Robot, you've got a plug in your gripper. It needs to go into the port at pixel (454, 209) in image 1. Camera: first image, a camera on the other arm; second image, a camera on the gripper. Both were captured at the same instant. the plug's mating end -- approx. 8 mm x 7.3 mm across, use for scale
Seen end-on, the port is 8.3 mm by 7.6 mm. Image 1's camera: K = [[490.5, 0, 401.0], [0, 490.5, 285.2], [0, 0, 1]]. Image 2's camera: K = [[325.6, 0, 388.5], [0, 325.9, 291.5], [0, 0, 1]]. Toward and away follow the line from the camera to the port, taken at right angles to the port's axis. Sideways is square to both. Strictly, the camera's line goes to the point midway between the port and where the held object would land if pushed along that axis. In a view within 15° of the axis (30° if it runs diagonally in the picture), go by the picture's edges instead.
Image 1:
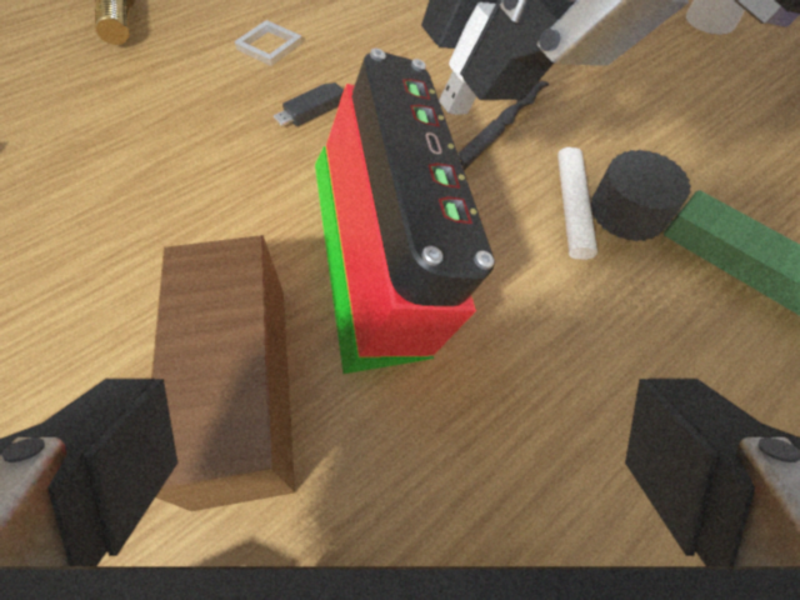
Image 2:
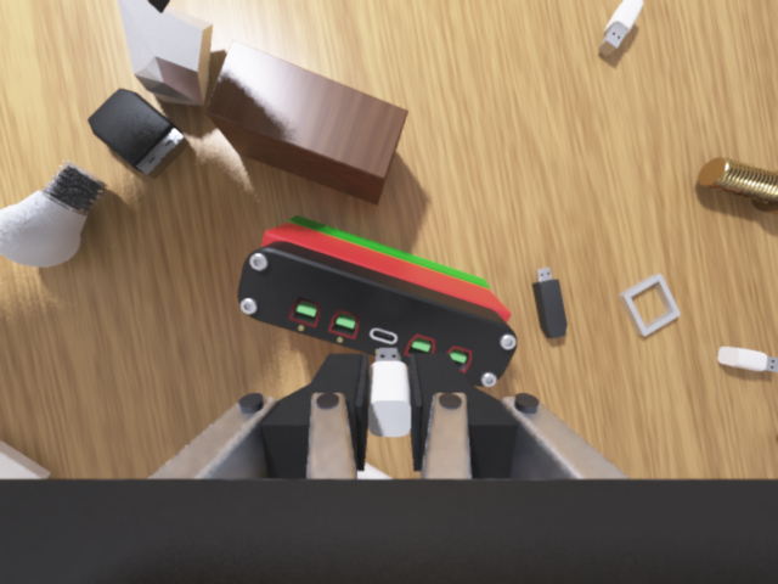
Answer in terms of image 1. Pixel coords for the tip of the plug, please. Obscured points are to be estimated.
(452, 106)
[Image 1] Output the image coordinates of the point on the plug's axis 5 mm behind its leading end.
(458, 93)
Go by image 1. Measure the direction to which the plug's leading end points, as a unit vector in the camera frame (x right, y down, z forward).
[-0.33, 0.55, 0.77]
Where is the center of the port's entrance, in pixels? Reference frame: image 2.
(305, 311)
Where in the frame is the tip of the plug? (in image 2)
(387, 357)
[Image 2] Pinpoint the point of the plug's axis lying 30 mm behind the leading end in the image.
(389, 418)
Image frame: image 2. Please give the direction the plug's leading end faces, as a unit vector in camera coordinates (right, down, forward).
[-0.02, -0.29, 0.96]
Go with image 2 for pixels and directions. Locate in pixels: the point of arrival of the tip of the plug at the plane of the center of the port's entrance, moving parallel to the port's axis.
(388, 338)
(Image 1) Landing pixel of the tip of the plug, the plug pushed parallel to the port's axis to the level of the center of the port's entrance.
(433, 139)
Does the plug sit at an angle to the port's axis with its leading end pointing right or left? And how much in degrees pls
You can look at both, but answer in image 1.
Right, 2°
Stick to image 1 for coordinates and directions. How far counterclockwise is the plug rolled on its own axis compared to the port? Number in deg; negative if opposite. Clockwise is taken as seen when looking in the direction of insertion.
19
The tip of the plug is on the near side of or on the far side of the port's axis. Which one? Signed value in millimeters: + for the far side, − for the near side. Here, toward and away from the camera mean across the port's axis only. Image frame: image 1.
26.1
